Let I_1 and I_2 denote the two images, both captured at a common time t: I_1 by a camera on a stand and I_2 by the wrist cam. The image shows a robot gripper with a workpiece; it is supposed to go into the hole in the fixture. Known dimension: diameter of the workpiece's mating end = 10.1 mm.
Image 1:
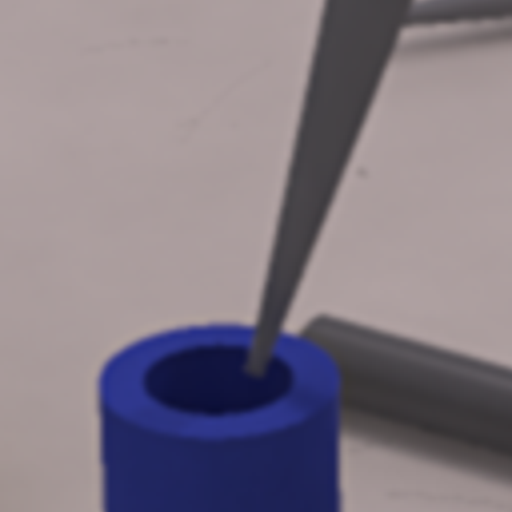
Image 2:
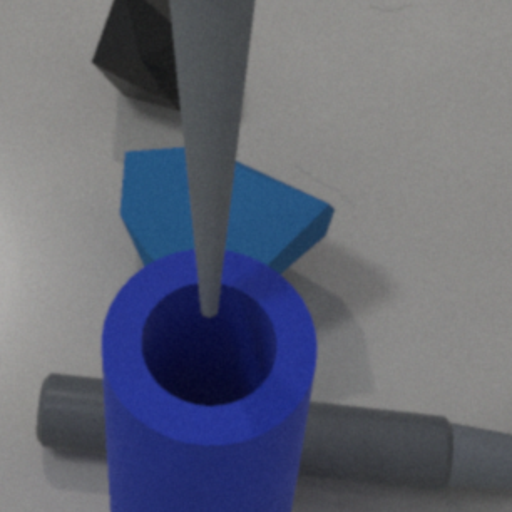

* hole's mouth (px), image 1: (218, 379)
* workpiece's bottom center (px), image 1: (255, 371)
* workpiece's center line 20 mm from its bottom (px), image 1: (303, 211)
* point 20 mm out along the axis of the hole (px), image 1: (214, 219)
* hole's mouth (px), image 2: (208, 342)
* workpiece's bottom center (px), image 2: (209, 310)
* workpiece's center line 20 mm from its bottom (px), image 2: (210, 188)
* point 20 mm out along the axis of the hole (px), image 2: (213, 261)
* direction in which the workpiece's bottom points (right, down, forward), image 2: [0.02, 0.83, 0.55]
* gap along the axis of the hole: 0.4 mm
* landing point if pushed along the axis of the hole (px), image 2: (209, 312)
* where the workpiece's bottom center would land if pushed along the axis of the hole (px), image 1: (255, 375)
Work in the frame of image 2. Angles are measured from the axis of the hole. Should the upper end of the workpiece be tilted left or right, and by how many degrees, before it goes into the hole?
Right, 1.9 degrees
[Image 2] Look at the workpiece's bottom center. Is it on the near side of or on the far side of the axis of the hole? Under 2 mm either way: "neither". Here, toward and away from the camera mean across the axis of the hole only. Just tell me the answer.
far side
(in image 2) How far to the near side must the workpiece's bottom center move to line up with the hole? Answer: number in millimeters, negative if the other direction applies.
4.1
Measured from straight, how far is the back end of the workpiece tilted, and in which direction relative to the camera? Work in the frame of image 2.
17.0°, away from the camera
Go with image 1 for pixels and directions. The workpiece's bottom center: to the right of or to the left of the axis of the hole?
right
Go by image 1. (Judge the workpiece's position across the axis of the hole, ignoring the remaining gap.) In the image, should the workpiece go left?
Yes
